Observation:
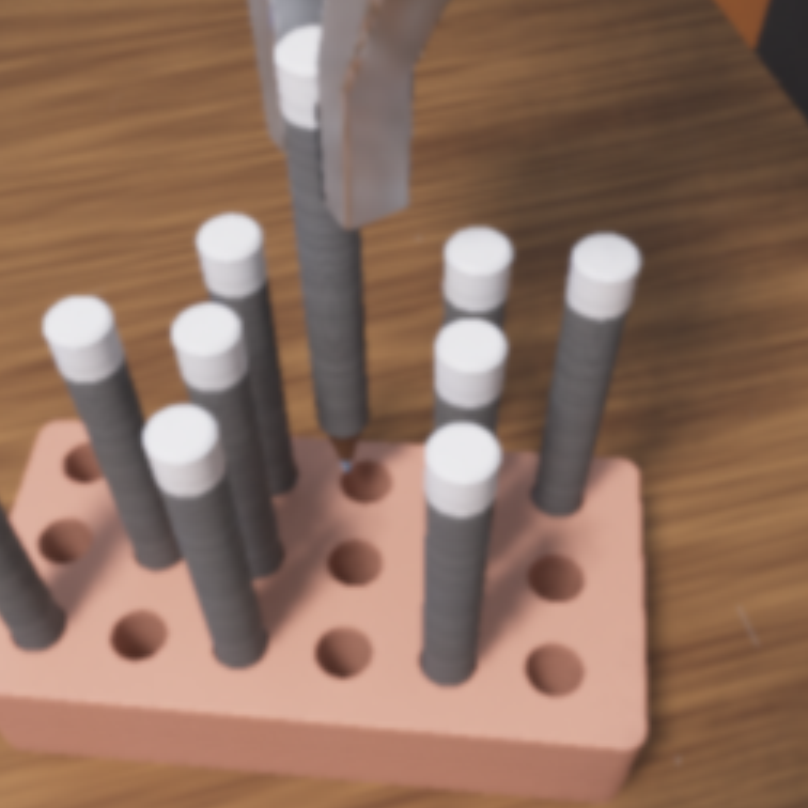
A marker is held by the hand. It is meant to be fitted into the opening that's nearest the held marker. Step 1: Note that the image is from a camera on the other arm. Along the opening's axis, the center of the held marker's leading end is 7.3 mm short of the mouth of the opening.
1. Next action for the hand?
Shift the marker 5 mm right. Then slide it straight in.
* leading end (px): x=347, y=469
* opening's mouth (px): x=366, y=482
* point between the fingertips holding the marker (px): x=336, y=167
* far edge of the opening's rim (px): x=364, y=460
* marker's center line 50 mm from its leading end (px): x=337, y=341
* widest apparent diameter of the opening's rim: 54 px
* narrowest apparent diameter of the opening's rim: 44 px
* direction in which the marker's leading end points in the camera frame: [0.03, 0.53, 0.85]
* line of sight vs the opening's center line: 36°
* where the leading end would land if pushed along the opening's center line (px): x=348, y=484
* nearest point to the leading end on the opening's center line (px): x=365, y=466
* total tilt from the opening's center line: 0°
